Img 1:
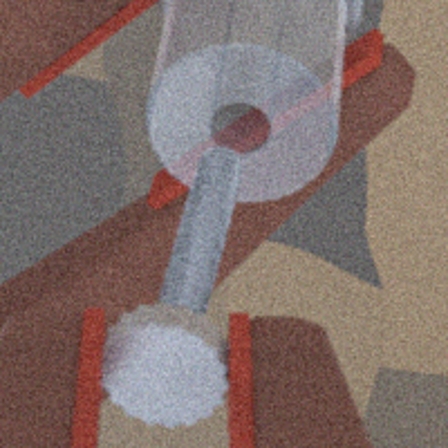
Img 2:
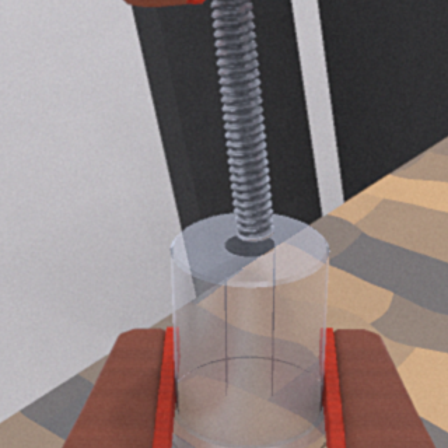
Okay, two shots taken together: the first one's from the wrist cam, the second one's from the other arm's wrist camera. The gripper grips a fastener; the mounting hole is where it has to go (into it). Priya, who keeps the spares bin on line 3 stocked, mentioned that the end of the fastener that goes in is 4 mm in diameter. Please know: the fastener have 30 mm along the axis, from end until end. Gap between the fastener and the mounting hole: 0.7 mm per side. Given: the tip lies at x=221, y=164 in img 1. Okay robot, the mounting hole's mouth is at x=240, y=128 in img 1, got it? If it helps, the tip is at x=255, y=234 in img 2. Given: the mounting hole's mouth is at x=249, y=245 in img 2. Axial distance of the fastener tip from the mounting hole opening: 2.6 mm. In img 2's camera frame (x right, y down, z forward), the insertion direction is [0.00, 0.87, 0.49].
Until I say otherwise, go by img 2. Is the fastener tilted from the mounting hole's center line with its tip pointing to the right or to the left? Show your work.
Tip at x=255, y=234
20 mm back along its center line: x=235, y=44
If it were straight, that would be at x=256, y=44
The difference has a component of 21.1 px to the left
At about 10.53 px/mm, that's 21.1 / 10.53 = 2.0 mm
Its tail end leans asin(2.0 / 20) = 6° that way, so its tip points to the right
Answer: Right

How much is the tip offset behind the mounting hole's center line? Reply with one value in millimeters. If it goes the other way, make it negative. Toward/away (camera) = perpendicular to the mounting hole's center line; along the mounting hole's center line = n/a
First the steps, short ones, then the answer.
Img 2: tip at x=255, y=234, mounting hole at x=249, y=245
Img 1: tip at x=221, y=164, mounting hole at x=240, y=128
Let g be the gap along the axis, d the offset away from img 2's camera, and s the offset to the right in img 2
s ≈ 0.6 mm
In img 2 it looks 1.1 mm out along the axis: 0.89 g + 0.46 d = 1.1
In img 1 it looks 3.4 mm out along the axis: 0.58 g - 0.62 d + 0.52 s = 3.4
Solving: g = 2.6 mm, d = -2.6 mm
Answer: -2.6

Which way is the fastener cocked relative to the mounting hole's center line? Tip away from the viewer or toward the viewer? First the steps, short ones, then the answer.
If it were straight, the fastener would be seen about 63° from end-on
It's seen about 65° from end-on
Its tail end leans 65 - 63 = 2° away from the viewer, so its tip points toward the viewer
Answer: Toward
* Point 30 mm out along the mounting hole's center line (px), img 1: x=205, y=361
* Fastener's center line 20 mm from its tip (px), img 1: x=185, y=296
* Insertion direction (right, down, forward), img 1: [0.12, -0.63, 0.76]
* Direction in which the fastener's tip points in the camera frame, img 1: [0.16, -0.55, 0.82]
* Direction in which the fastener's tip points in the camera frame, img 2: [0.10, 0.88, 0.46]
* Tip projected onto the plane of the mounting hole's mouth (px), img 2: x=255, y=256
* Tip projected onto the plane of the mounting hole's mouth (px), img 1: x=224, y=147

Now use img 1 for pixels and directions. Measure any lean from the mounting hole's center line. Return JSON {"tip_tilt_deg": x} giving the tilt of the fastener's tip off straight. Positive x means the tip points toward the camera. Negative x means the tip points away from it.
{"tip_tilt_deg": -5}
